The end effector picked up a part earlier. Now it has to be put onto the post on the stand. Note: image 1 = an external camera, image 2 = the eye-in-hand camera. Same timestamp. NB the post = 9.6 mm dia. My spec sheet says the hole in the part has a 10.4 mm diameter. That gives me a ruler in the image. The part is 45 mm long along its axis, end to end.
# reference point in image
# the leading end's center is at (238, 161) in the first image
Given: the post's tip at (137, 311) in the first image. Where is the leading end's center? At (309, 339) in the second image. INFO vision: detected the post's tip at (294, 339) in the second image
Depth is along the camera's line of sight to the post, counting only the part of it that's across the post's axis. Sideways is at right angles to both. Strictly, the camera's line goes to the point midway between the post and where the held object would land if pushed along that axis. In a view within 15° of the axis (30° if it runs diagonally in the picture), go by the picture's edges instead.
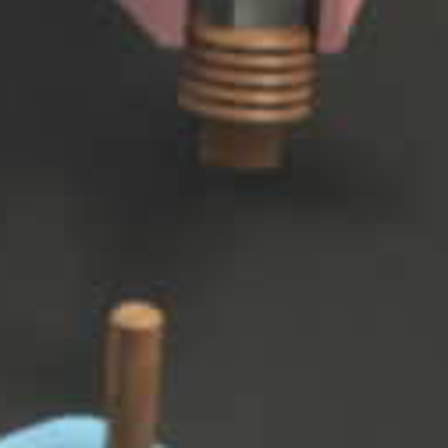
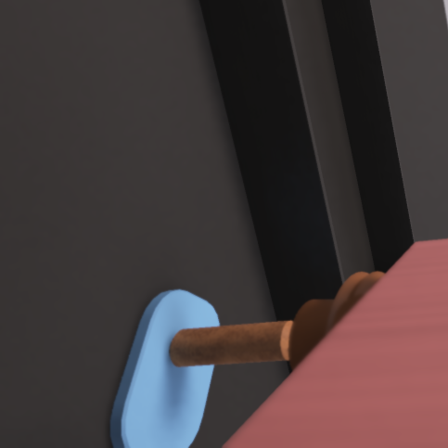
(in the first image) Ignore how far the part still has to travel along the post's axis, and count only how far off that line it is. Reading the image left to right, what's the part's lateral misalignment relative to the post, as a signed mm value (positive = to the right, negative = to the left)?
+17.4 mm
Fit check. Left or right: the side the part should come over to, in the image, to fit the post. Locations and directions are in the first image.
Left
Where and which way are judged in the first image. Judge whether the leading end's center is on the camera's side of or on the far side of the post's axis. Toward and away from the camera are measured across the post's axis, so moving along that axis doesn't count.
far side
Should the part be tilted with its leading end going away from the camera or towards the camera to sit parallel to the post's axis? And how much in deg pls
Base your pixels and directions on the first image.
away, 10°
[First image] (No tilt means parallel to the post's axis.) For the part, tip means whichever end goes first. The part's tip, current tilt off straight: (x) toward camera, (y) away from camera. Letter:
x
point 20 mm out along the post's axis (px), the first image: (143, 213)
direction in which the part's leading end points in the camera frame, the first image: [-0.07, 0.98, 0.21]
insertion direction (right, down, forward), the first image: [-0.05, 0.93, 0.37]
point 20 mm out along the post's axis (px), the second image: (366, 334)
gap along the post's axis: 19.9 mm
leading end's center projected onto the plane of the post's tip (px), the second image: (218, 345)
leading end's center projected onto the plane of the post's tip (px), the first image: (232, 255)
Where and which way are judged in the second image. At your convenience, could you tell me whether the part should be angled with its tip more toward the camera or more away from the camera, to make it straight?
Toward
